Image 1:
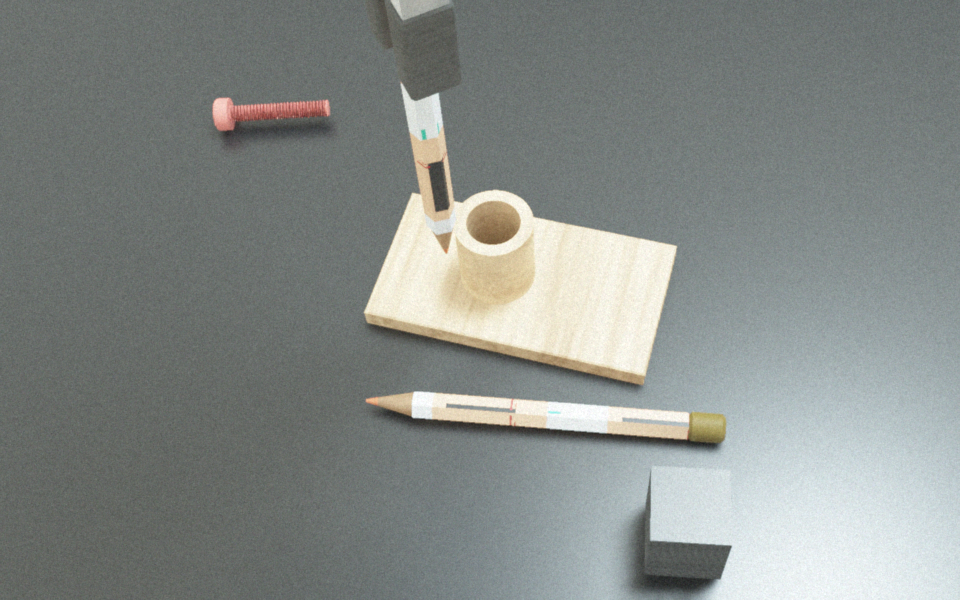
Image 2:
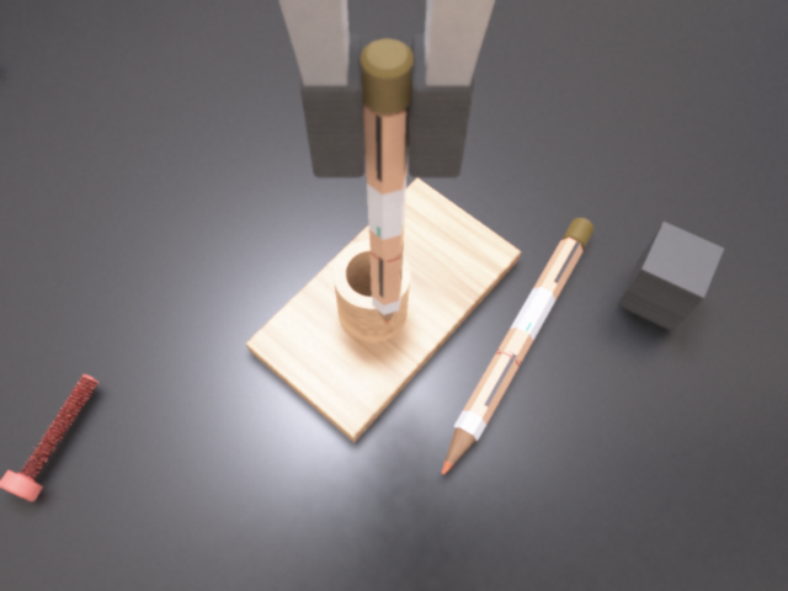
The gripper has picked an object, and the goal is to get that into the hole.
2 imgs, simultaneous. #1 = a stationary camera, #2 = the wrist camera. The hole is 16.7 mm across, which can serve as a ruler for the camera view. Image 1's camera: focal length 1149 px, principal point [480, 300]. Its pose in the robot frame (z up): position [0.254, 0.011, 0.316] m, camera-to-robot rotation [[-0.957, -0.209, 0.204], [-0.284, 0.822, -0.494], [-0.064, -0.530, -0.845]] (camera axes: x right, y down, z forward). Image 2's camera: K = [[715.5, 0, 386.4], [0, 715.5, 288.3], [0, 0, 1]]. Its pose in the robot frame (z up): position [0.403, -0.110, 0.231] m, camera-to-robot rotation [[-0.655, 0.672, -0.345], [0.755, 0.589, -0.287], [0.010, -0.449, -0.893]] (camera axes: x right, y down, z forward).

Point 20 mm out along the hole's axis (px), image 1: [489, 181]
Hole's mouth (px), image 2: [372, 273]
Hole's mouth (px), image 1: [493, 222]
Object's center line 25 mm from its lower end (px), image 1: [438, 201]
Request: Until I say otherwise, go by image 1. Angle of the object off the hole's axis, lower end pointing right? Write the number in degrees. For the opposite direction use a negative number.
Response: 0
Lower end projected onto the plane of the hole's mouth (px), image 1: [446, 255]
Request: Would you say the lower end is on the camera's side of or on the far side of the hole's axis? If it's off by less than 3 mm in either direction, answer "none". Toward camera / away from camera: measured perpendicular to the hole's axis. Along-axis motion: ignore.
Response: Camera's side
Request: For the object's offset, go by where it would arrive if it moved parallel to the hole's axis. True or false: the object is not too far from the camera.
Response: True
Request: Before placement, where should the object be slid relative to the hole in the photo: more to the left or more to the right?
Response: It should be slid more to the right.
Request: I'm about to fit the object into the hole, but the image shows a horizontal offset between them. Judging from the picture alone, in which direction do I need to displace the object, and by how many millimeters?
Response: Right, 15.1 mm.
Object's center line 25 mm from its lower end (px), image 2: [386, 284]
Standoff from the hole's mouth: 1.4 mm
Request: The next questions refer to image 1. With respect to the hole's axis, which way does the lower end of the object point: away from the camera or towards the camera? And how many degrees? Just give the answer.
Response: 1° towards
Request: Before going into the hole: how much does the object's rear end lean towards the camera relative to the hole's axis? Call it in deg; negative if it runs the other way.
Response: -1
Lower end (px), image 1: [446, 252]
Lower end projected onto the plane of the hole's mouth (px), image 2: [386, 324]
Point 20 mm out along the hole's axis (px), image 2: [371, 240]
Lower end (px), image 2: [386, 322]
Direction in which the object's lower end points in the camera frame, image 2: [0.00, 0.45, 0.89]
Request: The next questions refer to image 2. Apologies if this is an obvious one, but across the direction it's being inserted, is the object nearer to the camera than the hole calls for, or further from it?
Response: nearer
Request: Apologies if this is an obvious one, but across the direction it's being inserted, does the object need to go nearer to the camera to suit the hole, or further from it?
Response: further
